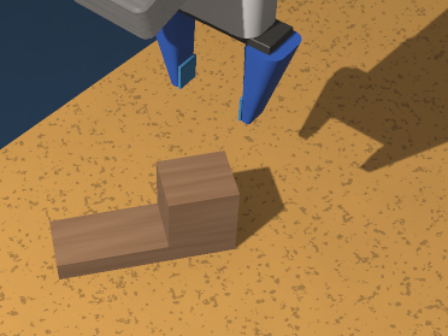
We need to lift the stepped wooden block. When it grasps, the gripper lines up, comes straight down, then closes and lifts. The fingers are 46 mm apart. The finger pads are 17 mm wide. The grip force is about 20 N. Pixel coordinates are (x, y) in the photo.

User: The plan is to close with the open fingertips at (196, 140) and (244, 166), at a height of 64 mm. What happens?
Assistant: It slips out as the fingers close.
